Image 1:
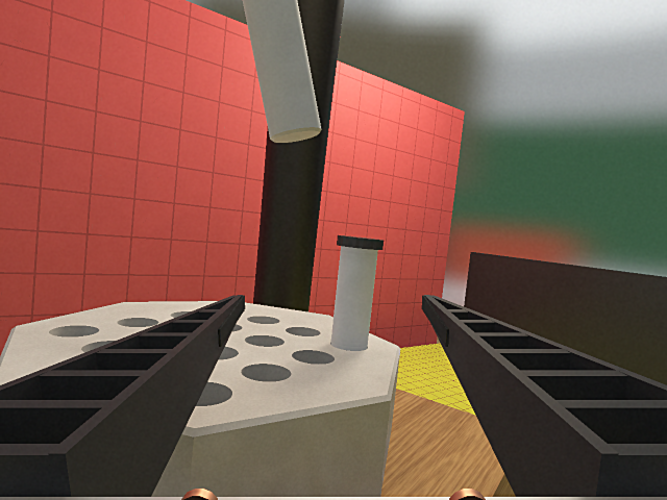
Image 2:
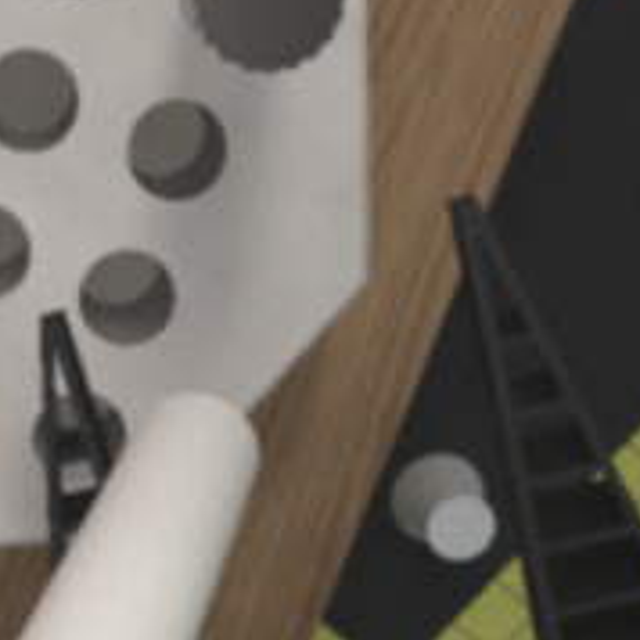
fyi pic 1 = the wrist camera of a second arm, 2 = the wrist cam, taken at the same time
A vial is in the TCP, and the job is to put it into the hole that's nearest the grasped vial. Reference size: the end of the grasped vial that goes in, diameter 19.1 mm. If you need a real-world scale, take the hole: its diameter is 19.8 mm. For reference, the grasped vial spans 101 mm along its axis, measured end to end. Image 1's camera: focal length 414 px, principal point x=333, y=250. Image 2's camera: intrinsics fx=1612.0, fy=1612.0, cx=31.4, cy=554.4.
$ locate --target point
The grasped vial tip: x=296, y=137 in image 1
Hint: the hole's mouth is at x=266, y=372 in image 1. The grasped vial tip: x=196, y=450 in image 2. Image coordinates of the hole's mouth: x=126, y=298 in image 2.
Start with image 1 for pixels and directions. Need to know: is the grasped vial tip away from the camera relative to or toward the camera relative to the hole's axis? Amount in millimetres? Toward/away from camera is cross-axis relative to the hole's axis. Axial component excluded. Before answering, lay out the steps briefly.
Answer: Tip at x=296, y=137, hole at x=266, y=372
Gap along the axis ≈ 91.3 mm
Pushed straight in, it lands at x=272, y=379
Its miss has a component of 7.3 px toward the camera
Scale that way ≈ 0.96 px/mm
Offset = 7.3 / 0.96 = 7.6 mm
Answer: Toward, 7.6 mm
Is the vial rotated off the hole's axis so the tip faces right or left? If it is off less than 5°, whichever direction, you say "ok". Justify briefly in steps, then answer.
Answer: Tip at x=296, y=137
30 mm back along its center line: x=280, y=53
If it were straight, that would be at x=304, y=53
The difference has a component of 24.3 px left
At about 2.8 px/mm, that's 24.3 / 2.8 = 8.7 mm
Its rear end leans asin(8.7 / 30) = 17° that way, so its tip points right
Answer: Right
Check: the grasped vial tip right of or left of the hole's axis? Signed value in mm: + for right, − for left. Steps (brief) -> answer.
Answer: Tip at x=296, y=137, hole at x=266, y=372
Gap along the axis ≈ 91.3 mm
Pushed straight in, it lands at x=272, y=379
Its miss has a component of 6.9 px right
Scale that way ≈ 2.6 px/mm
Offset = 6.9 / 2.6 = 2.7 mm
Answer: 2.7
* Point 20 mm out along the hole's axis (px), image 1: x=271, y=322
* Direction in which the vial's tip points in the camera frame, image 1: [0.19, 0.98, 0.10]
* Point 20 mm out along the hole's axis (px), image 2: x=132, y=317
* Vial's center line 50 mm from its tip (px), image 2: x=126, y=604
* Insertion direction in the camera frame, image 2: [0.00, -0.34, 0.94]
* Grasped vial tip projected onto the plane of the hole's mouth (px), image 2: x=153, y=327
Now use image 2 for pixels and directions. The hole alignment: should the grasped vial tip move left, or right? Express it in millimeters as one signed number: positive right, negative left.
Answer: -5.5
